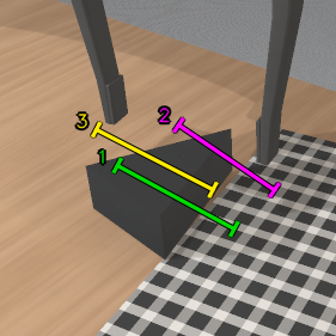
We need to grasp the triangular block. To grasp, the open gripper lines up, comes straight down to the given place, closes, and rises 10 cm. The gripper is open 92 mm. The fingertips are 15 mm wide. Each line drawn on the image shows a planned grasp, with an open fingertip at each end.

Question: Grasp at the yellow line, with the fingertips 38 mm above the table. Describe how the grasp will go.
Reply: The fingers miss it, and close on air.
